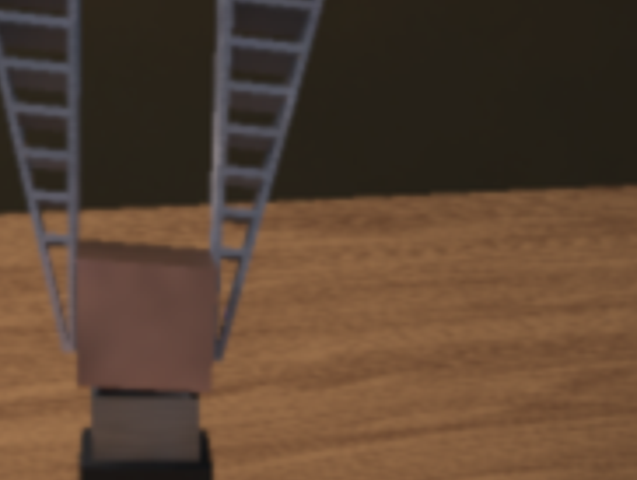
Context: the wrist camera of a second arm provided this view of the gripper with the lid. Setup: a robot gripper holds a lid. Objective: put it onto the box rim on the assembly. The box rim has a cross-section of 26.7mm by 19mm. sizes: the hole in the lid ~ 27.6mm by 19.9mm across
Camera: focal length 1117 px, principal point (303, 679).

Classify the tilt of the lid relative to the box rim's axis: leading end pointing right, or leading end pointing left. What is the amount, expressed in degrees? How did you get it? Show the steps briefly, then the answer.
Leading end at (142, 375)
20 mm back along its center line: (144, 291)
If it were straight, that would be at (141, 292)
The difference has a component of 3.7 px right
At about 4.29 px/mm, that's 3.7 / 4.29 = 0.9 mm
Its rear end leans asin(0.9 / 20) = 3° that way, so its leading end points left
Answer: Left, 3°
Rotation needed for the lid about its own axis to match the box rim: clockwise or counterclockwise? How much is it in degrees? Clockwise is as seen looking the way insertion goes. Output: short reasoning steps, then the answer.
Across its leading end, its midline runs from (77, 372) to (206, 379)
Matched to the box rim, that would run from (77, 371) to (206, 379)
So it's rolled about 2° counterclockwise
Answer: Clockwise, 2°
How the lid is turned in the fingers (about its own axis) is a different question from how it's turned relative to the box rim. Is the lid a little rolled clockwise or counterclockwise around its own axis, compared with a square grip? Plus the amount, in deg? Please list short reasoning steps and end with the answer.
Across its leading end, its midline runs from (77, 372) to (206, 379)
Square in the fingers, that would run from (77, 371) to (206, 379)
So it's rolled about 2° counterclockwise
Answer: Counterclockwise, 2°
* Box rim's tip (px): (144, 384)
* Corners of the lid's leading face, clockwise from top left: (77, 358), (202, 365), (211, 393), (76, 387)
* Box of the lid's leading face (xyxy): [76, 358, 211, 393]
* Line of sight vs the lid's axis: 74°
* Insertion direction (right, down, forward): [-0.06, 0.83, 0.55]
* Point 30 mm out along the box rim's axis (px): (142, 261)
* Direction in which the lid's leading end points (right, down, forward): [-0.10, 0.86, 0.51]
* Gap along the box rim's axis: 5.2 mm
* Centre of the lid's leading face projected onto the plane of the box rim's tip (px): (143, 396)
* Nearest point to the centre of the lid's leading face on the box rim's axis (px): (144, 364)
